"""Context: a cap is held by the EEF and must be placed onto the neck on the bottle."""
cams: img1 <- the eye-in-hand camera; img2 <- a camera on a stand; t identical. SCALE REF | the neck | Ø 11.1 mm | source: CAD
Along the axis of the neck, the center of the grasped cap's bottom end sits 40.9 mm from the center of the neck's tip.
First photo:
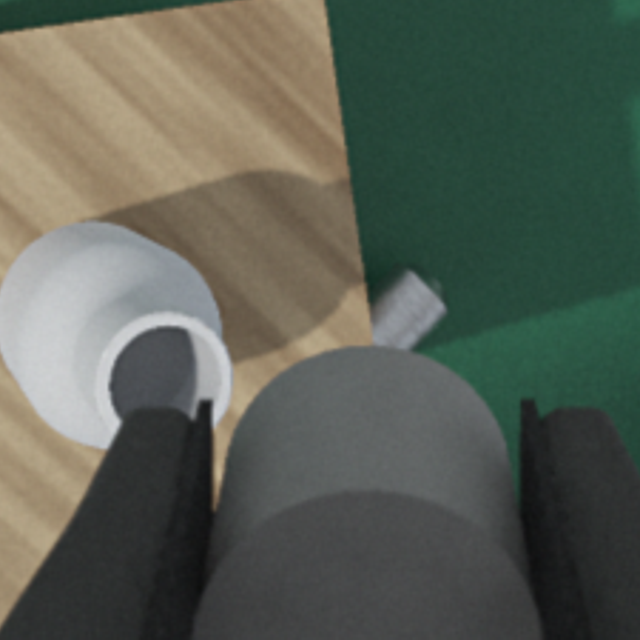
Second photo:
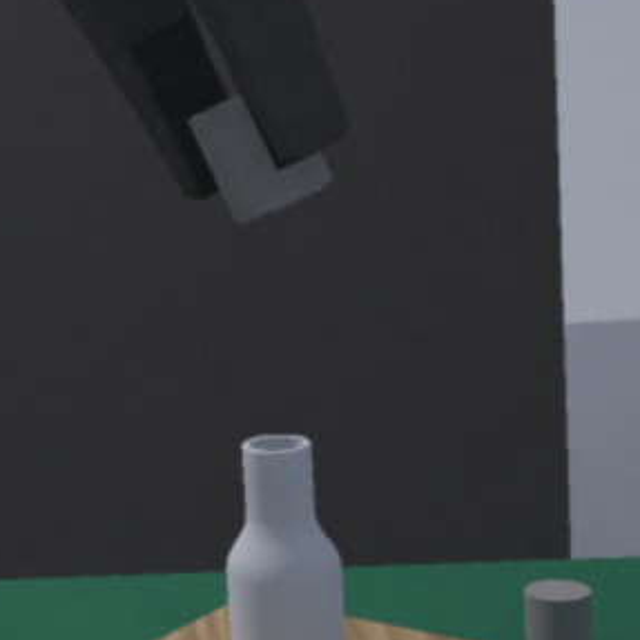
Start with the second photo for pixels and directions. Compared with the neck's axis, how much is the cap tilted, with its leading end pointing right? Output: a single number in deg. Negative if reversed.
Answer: 21
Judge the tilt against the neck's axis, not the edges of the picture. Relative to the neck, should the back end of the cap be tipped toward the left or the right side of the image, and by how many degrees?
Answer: Toward the right side, 21 degrees
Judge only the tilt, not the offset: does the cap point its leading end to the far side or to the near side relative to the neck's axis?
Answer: near side
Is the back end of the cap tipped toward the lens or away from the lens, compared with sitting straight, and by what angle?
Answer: Away from the lens, 3°
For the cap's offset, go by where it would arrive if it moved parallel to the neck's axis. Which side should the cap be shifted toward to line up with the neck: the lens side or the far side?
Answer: the far side
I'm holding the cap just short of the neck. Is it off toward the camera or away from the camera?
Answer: It's off toward the camera.
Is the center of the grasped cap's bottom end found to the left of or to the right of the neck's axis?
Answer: right
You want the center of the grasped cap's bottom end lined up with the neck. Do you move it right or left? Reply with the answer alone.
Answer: left
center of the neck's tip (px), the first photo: [165, 383]
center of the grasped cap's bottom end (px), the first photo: [367, 480]
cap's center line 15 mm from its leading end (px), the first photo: [367, 617]
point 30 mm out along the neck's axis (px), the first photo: [256, 463]
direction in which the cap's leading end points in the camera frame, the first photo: [0.00, -0.14, 0.99]
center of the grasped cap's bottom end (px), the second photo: [284, 201]
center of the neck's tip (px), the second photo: [276, 443]
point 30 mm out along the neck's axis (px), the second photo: [265, 267]
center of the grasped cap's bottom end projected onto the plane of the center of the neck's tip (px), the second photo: [298, 445]
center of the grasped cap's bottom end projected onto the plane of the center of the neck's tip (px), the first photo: [213, 367]
